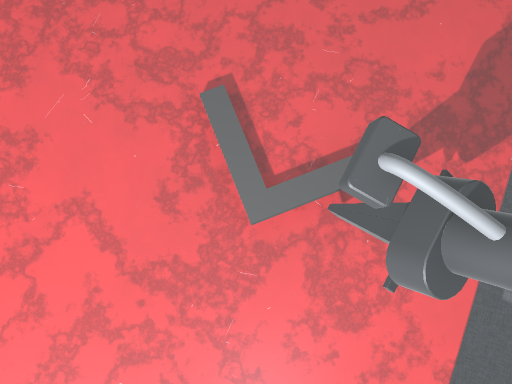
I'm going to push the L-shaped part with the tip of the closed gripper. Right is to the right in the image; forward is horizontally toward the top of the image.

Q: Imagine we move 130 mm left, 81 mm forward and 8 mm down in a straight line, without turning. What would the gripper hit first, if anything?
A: The L-shaped part
